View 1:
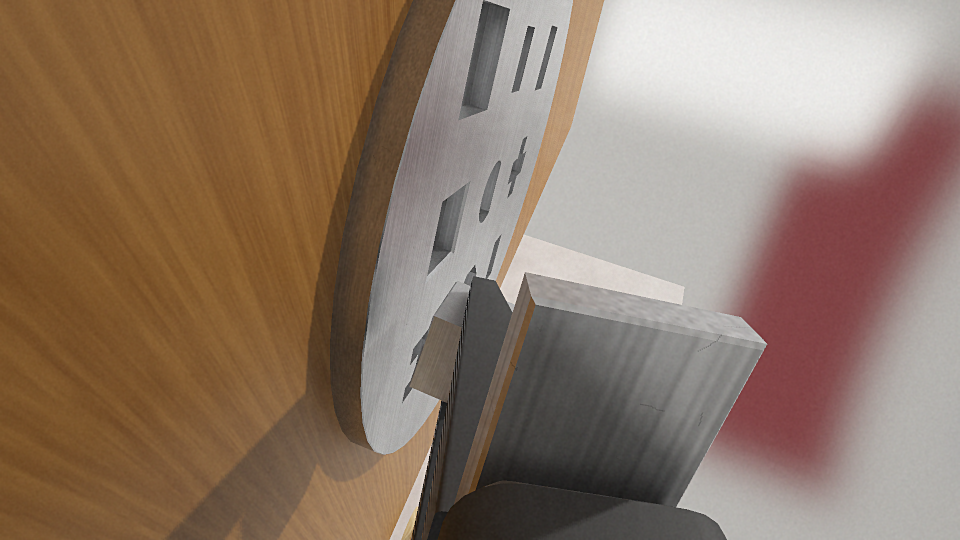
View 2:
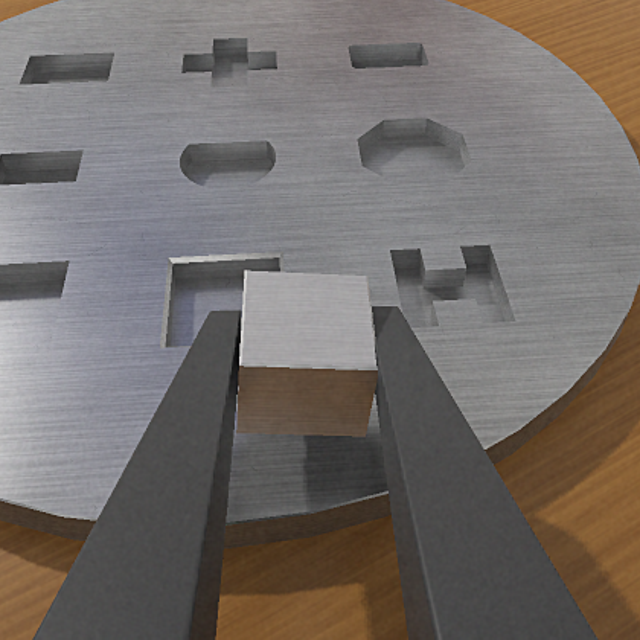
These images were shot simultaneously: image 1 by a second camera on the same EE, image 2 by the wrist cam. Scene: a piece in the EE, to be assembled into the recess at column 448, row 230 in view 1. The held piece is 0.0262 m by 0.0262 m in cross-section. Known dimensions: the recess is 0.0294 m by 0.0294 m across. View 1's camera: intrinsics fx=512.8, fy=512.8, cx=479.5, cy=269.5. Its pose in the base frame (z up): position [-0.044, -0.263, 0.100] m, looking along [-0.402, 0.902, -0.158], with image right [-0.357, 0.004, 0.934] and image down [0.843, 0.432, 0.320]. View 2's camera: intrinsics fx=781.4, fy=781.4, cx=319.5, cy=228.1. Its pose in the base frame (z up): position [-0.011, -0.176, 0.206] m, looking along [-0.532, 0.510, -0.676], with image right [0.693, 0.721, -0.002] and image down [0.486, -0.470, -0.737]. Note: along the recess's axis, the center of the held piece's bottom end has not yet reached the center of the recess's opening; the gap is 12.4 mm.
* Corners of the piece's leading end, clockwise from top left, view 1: (455, 282), (433, 343), (409, 384), (432, 316)
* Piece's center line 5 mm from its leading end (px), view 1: (447, 337)
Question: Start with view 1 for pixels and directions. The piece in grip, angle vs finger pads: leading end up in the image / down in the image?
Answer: Up
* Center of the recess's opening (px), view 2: (225, 296)
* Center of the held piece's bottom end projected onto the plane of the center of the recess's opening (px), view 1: (397, 317)
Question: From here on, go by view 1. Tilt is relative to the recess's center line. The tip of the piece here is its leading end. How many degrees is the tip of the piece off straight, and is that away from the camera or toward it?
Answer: 6°, toward the camera
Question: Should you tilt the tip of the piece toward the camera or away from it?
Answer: away
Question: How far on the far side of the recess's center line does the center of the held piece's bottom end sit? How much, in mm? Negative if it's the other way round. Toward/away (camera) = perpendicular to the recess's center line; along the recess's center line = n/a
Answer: -25
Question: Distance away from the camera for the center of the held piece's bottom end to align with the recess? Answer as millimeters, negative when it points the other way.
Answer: 25
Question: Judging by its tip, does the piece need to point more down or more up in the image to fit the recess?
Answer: down
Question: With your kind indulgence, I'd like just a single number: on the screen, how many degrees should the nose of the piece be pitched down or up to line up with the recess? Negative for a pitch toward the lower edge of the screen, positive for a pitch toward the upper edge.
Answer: -3°
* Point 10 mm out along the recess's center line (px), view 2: (221, 270)
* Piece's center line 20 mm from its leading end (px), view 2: (307, 320)
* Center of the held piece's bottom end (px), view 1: (433, 331)
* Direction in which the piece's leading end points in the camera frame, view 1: [-0.92, -0.38, 0.06]
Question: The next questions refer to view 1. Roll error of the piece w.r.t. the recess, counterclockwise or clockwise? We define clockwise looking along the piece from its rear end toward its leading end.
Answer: Clockwise
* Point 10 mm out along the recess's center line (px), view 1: (473, 239)
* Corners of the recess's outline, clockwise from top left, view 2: (172, 260), (279, 254), (283, 337), (164, 344)
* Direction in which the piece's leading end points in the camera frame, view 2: [-0.09, 0.78, 0.62]
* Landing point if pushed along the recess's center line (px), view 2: (301, 418)
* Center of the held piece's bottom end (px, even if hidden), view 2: (300, 385)
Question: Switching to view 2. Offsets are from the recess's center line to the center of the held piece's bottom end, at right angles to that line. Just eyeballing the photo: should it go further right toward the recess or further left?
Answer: It should go further left.
